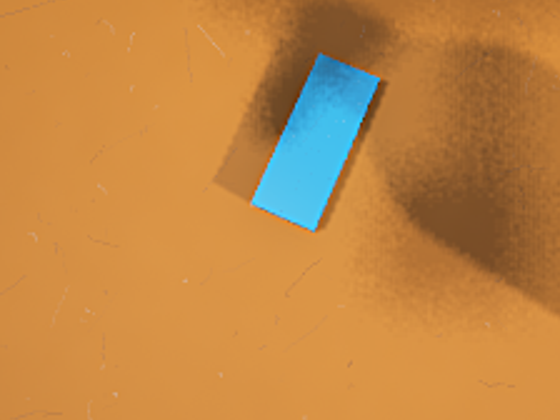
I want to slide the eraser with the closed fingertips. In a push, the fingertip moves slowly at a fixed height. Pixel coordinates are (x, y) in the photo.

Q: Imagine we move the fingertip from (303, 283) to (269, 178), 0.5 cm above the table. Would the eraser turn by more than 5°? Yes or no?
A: Yes
